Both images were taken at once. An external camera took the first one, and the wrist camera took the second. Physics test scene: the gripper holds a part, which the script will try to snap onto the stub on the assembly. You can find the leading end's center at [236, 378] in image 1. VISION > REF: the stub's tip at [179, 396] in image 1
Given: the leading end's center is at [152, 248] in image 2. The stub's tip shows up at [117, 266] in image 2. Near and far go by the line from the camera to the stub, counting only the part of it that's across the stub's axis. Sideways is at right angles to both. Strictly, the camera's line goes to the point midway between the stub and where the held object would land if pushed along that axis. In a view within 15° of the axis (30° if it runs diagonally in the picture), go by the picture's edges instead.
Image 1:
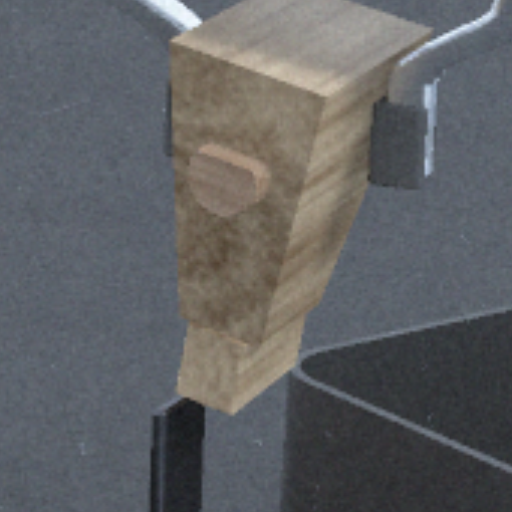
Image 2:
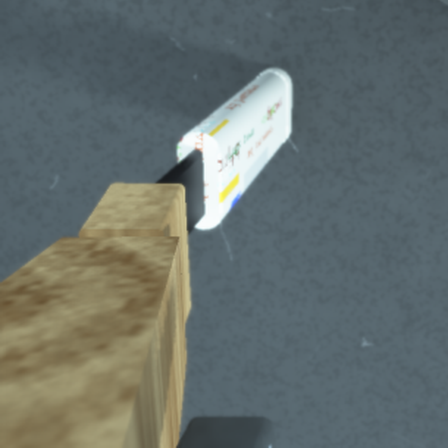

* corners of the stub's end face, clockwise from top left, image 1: [155, 409], [195, 383], [203, 384], [163, 410]
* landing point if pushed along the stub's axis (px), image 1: [235, 395]
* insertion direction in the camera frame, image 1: [-0.04, 0.95, 0.31]
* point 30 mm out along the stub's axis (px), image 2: [4, 382]

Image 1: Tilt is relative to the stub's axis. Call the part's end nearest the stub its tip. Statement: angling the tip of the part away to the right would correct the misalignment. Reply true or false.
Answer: true

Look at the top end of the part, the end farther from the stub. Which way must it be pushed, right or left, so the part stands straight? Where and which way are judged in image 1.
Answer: Left
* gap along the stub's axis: 3.2 mm

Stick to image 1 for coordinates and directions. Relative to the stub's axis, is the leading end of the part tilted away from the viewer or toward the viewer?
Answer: away

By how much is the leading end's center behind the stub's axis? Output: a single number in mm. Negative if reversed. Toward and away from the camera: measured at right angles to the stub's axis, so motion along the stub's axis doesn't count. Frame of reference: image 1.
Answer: 2.1

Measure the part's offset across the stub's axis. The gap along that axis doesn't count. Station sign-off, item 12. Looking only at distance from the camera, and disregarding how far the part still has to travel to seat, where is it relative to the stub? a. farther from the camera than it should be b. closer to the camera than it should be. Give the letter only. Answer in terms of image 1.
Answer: a

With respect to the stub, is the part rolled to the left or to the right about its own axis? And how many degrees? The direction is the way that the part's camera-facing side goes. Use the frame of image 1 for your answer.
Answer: 1.2 degrees left
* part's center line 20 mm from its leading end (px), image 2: [115, 328]
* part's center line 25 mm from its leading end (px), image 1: [260, 255]
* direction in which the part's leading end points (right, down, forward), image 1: [-0.17, 0.88, 0.45]

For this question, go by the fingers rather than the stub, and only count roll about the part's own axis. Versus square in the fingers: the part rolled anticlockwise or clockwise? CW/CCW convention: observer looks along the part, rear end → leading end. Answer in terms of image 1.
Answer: clockwise
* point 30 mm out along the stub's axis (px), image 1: [186, 237]
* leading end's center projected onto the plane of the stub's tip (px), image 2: [161, 239]

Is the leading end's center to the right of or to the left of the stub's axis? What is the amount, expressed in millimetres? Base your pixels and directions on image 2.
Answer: 2.4 mm right

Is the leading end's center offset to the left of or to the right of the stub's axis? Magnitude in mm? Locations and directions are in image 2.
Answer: 2.4 mm right
